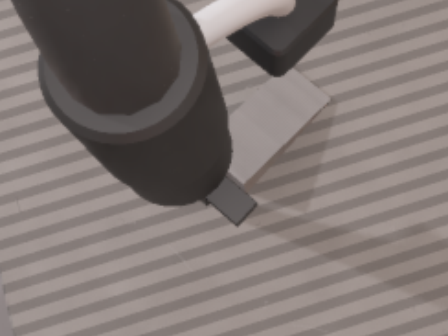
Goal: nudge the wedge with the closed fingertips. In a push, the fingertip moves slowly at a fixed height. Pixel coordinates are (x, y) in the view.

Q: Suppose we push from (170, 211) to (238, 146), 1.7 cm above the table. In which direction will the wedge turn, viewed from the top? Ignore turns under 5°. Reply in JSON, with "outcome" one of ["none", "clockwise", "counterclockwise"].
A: {"outcome": "none"}
